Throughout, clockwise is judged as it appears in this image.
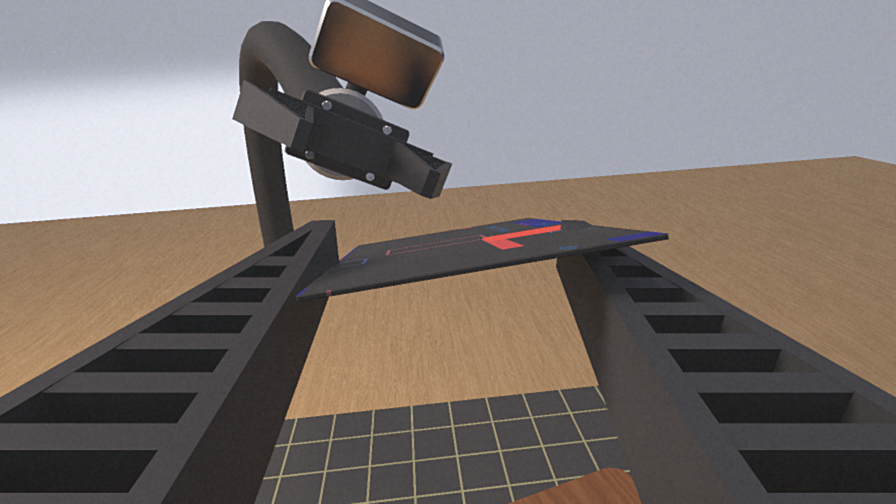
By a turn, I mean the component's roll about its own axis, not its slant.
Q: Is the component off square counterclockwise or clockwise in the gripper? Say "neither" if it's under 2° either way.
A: Counterclockwise
